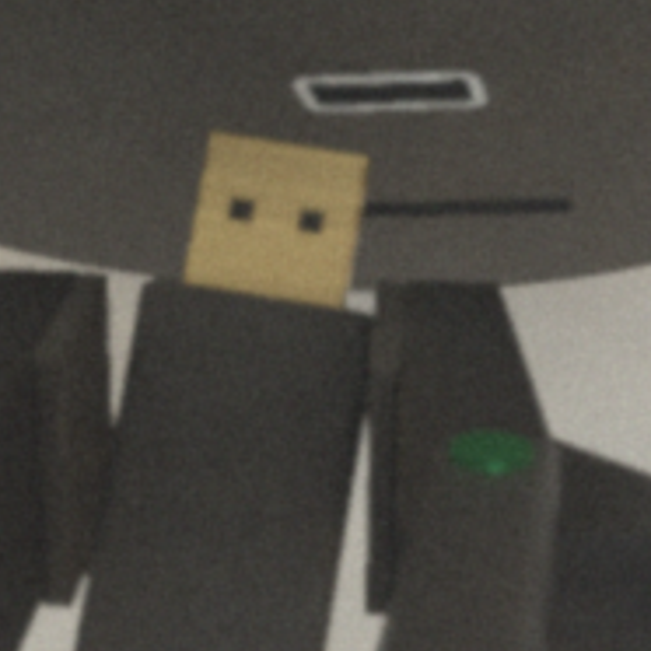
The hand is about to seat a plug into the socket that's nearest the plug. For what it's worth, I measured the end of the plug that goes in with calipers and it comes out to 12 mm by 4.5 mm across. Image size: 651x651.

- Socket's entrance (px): (390, 91)
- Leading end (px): (291, 149)
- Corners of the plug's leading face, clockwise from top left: (210, 129), (368, 155), (369, 169), (216, 144)
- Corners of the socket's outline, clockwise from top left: (303, 82), (466, 76), (476, 101), (318, 106)
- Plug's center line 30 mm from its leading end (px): (222, 538)
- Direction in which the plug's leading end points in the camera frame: [0.16, -0.98, 0.13]
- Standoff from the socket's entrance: 5.7 mm
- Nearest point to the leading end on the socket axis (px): (388, 161)
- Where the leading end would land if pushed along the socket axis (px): (294, 79)

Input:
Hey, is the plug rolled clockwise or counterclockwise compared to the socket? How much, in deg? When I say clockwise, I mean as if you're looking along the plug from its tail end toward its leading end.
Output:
Clockwise, 10°

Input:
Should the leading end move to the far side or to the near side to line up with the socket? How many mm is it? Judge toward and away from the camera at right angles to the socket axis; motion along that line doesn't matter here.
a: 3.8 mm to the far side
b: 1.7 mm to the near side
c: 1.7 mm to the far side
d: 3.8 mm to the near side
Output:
c

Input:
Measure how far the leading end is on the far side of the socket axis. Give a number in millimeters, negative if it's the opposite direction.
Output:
-1.7

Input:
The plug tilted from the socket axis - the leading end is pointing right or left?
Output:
Right

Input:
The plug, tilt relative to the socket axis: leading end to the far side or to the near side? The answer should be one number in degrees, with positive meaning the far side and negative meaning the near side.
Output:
-6

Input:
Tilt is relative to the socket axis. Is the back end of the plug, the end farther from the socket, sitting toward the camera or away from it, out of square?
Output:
Away from it
